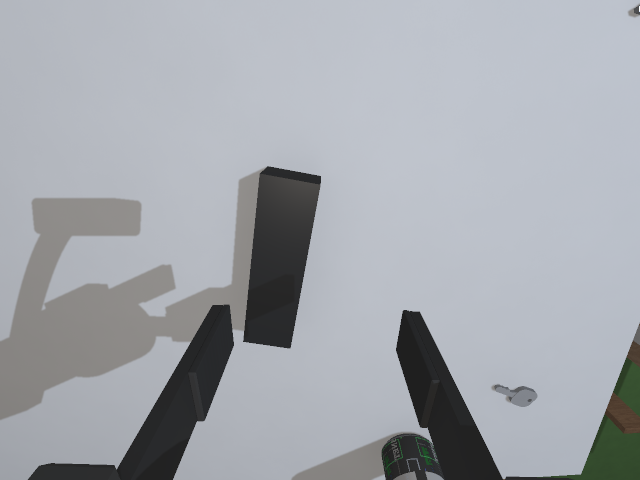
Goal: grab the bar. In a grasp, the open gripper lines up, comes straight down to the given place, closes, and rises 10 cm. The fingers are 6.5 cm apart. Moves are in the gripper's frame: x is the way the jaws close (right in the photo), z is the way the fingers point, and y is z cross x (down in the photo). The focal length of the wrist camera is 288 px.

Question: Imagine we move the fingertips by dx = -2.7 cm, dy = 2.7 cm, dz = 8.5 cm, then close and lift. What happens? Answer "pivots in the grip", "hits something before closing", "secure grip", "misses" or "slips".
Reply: secure grip

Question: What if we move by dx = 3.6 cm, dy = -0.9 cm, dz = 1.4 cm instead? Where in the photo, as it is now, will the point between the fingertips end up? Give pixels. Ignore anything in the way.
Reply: (402, 291)

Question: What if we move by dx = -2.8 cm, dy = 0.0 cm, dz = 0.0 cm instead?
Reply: (243, 325)

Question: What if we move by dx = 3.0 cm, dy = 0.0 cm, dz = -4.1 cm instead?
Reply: (426, 438)

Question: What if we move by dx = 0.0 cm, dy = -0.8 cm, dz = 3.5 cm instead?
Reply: (317, 267)
